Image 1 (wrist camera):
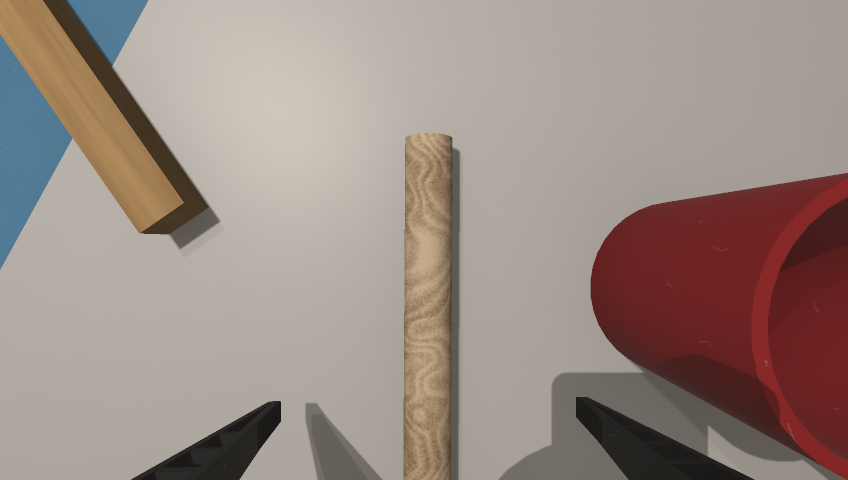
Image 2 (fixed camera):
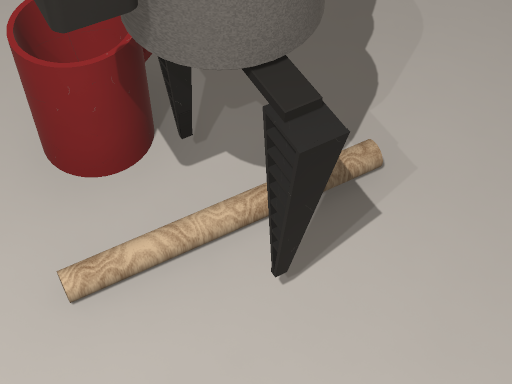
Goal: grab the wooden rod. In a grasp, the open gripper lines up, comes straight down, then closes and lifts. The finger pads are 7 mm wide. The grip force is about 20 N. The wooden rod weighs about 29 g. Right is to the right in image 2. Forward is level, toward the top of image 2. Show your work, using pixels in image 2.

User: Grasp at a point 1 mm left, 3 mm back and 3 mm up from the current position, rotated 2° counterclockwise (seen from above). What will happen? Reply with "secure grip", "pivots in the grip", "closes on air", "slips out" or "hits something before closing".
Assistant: Open fingertips: [181, 139] and [278, 269]
Their height above the table: 27 mm
Way in: clear.
Between the pads: nothing. They close 9 mm short of it.
Answer: closes on air
